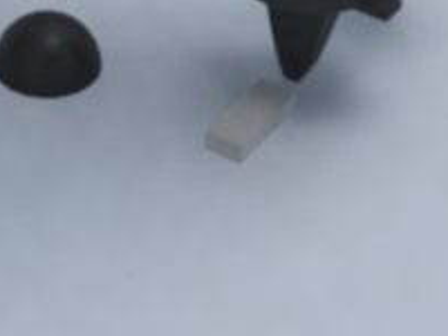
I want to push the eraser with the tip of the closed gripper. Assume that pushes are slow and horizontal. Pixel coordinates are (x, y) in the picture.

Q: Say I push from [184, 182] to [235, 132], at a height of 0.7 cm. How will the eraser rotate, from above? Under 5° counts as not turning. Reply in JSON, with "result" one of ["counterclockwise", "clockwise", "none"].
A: {"result": "none"}
